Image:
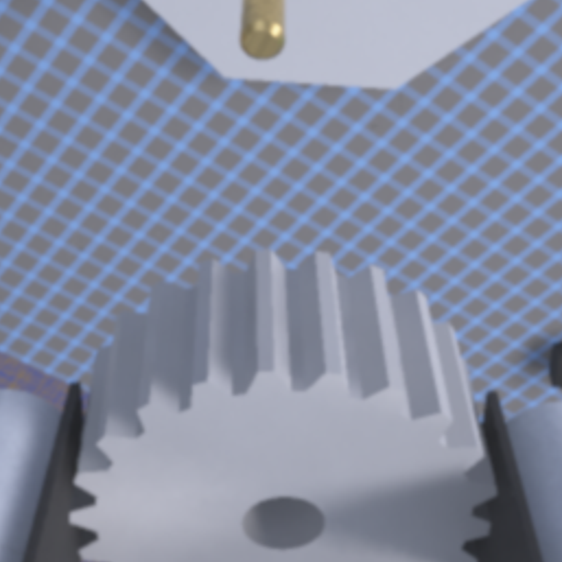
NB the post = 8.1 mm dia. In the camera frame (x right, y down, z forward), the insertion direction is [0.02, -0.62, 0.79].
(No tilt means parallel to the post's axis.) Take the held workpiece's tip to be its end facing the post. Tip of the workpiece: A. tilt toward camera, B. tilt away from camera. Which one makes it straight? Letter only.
A
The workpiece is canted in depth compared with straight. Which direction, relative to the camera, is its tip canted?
Away from the camera
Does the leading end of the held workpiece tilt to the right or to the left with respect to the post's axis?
left
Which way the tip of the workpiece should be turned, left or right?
It should be turned to the right.
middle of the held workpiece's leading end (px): (279, 395)
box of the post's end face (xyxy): [246, 30, 278, 58]
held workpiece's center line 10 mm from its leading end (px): (281, 464)
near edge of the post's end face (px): (262, 30)
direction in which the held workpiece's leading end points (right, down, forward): [-0.01, -0.57, 0.82]
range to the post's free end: 18.5 cm
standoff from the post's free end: 79 mm
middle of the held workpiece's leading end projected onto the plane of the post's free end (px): (281, 45)
